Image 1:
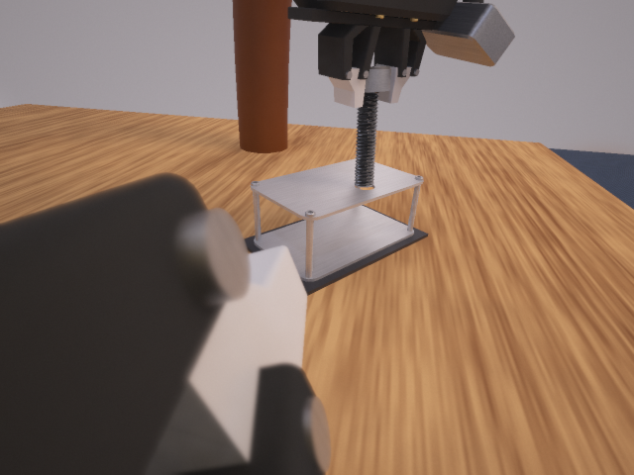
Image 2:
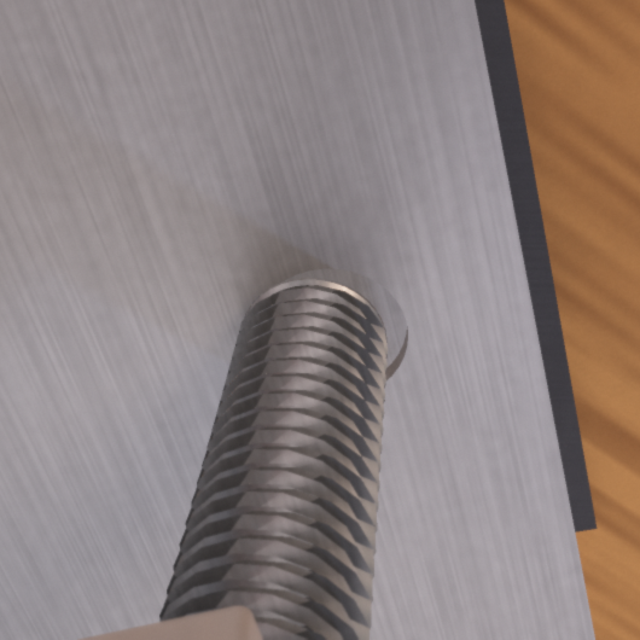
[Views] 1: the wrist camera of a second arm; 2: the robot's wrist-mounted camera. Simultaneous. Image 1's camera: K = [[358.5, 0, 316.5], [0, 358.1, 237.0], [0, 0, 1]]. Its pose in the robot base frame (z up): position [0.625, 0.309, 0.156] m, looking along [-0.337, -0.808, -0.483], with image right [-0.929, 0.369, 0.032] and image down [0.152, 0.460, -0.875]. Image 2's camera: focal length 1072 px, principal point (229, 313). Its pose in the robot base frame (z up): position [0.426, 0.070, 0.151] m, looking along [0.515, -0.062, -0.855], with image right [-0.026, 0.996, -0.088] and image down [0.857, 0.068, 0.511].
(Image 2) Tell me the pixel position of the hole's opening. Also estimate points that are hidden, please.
(329, 337)

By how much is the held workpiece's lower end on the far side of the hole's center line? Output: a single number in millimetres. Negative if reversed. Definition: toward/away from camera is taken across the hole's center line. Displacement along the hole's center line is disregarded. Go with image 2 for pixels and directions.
-0.2

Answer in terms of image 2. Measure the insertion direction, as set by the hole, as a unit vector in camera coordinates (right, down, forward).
[0.09, -0.51, 0.85]

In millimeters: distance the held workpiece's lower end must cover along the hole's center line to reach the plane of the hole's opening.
0.7 mm

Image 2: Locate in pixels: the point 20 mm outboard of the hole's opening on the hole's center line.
(327, 455)

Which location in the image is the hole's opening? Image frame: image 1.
(364, 186)

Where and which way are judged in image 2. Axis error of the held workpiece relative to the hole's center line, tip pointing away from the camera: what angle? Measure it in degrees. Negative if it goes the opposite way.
-0.9

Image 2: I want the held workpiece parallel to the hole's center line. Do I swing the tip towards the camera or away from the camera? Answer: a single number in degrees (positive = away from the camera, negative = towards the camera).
0.9

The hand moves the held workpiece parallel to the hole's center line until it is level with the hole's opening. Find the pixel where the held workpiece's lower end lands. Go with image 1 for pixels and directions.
(363, 185)

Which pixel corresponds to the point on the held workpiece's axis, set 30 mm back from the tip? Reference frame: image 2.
(280, 537)

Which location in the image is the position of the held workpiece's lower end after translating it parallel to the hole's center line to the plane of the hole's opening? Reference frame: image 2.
(313, 335)

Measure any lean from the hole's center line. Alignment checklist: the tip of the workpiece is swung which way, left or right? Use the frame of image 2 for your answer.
right

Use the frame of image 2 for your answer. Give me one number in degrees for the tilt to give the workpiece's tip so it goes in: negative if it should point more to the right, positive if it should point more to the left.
+4.0°

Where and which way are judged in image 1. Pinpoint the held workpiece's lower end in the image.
(364, 184)

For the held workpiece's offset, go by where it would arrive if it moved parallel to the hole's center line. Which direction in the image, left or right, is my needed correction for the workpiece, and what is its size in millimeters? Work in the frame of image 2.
Right, 1.6 mm

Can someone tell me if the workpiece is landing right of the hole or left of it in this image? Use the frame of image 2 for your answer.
It's landing left of it.

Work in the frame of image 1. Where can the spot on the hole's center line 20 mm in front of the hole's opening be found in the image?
(367, 161)

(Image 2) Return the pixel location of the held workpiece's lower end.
(313, 338)

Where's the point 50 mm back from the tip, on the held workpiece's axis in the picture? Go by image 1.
(367, 119)
